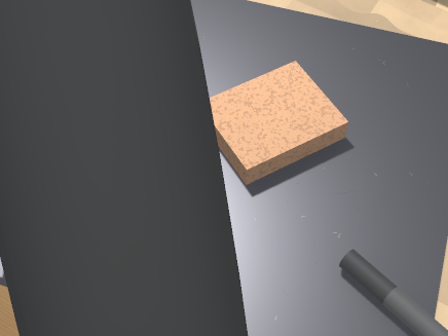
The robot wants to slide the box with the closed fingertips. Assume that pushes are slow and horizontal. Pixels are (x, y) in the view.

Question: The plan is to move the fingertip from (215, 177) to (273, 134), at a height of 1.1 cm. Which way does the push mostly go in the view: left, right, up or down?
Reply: right

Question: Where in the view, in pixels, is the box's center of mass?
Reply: (271, 120)

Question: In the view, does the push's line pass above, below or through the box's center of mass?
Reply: Below it

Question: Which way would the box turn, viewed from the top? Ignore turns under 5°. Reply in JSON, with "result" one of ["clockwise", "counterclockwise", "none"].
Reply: {"result": "counterclockwise"}
